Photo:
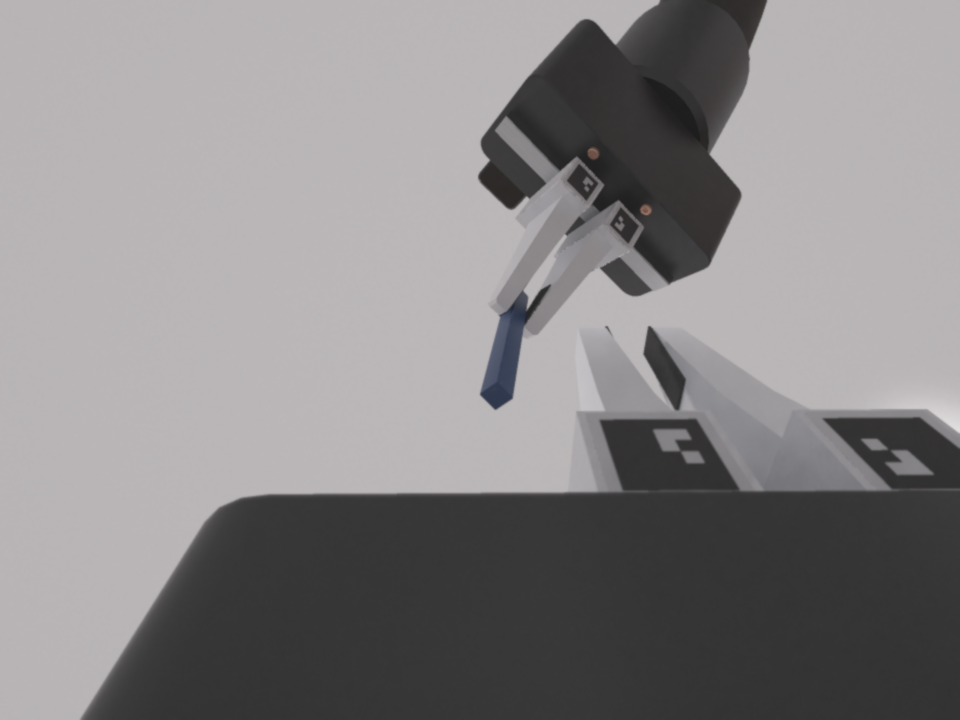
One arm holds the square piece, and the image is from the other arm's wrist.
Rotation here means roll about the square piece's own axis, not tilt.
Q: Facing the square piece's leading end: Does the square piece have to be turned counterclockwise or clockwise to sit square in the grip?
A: Counterclockwise
